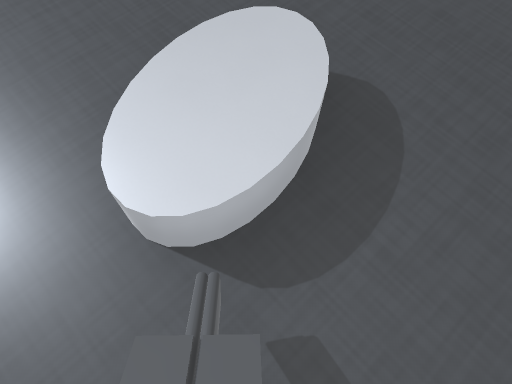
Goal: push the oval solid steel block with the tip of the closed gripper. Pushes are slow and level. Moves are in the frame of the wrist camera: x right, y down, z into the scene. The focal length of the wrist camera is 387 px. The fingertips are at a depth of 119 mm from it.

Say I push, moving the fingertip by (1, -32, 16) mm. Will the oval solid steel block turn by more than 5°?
No.

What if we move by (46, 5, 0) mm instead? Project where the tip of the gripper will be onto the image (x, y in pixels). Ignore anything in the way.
(359, 304)
